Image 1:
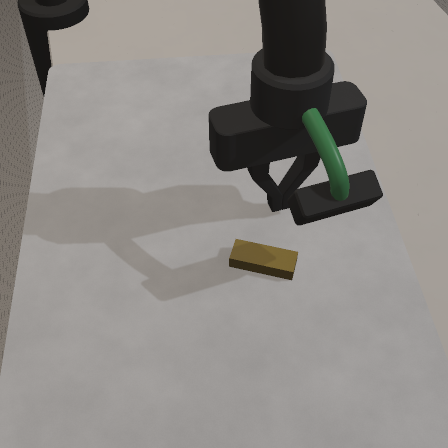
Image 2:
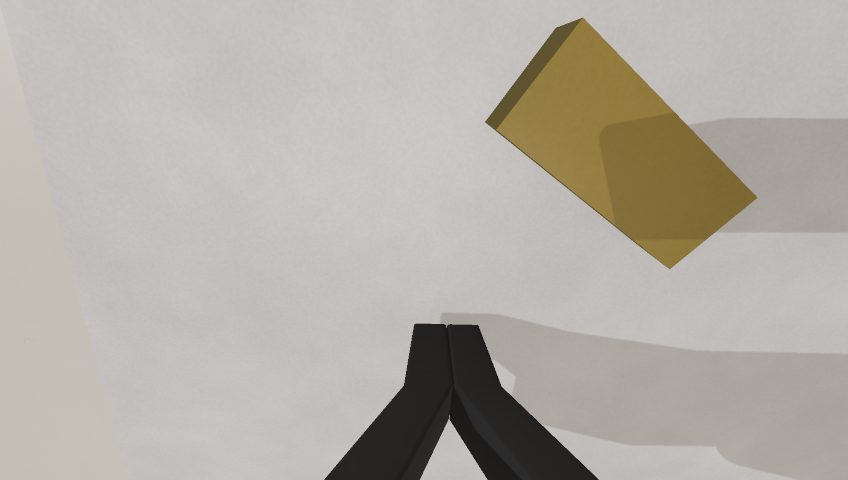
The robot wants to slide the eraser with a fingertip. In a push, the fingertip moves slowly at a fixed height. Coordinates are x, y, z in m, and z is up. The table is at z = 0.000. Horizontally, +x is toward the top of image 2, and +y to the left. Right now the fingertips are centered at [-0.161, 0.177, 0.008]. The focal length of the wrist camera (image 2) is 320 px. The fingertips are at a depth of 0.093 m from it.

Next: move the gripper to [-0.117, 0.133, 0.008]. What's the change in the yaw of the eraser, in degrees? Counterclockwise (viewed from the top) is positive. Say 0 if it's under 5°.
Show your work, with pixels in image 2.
The push goes from [445, 341] to [641, 194].
In image 2, it goes mostly right.
The center of mass is at [617, 158]. Projected to the push's height, it's at [622, 160].
The push's line passes below the center of mass.
Pushing right, below the center of mass, turns it counterclockwise.
Answer: 32
